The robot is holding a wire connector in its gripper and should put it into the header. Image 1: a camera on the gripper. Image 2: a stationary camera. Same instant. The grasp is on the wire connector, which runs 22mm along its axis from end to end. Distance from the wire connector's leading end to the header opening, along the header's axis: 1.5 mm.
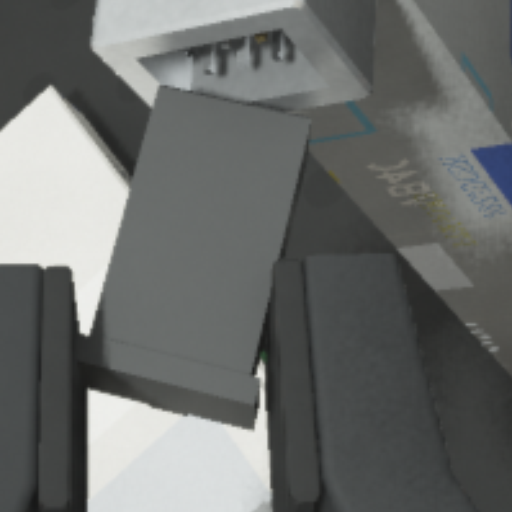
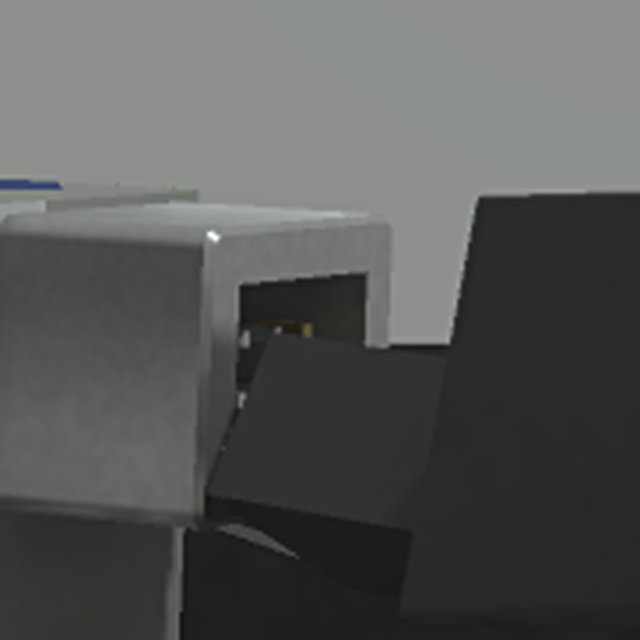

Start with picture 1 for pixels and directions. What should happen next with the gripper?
Tilt the wire connector's rear end 9.1 degrees to the right and 7.4 degrees toward the viewer, pivoting on its tip. Twist it 27.1 degrees anticlockwise, as seen from its rear end. Move the wire connector 0.5 mm to the left and 4.6 mm toward the viewer. Then push it straight in.
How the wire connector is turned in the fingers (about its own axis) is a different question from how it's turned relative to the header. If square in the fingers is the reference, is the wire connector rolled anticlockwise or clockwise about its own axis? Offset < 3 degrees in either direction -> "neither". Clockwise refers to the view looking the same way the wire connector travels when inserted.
neither
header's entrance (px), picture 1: (232, 72)
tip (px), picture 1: (235, 120)
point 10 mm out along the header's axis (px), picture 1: (222, 189)
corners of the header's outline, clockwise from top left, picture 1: (134, 58), (281, 28), (329, 87), (188, 113)
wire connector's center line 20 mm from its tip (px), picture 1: (172, 364)
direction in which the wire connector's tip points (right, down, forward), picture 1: [0.26, -0.89, 0.37]
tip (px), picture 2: (305, 460)
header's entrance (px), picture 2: (301, 367)
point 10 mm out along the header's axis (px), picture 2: (476, 380)
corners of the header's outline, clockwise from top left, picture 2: (239, 284), (367, 271), (360, 447), (231, 468)
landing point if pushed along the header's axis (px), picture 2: (279, 458)
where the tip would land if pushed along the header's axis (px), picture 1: (236, 103)
